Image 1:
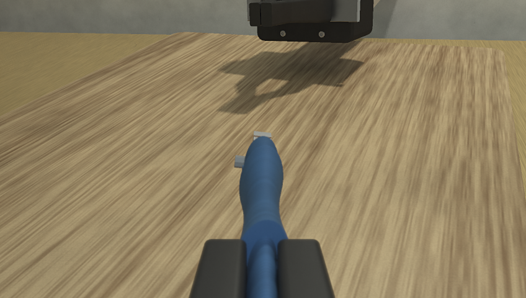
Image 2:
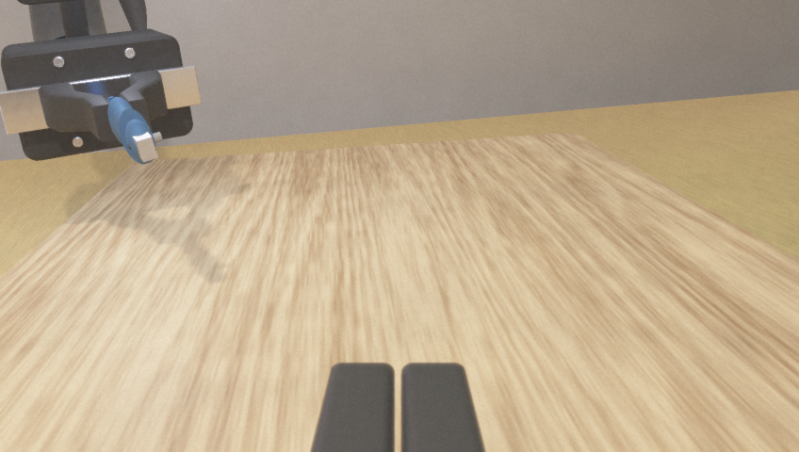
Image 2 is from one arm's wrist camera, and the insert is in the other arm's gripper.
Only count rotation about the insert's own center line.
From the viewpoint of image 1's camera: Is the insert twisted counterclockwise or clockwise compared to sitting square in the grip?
clockwise
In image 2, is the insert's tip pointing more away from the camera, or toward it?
toward
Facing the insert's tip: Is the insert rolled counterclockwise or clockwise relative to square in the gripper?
counterclockwise
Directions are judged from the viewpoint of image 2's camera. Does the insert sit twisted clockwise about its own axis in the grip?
no
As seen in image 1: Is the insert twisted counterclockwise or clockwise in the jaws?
clockwise
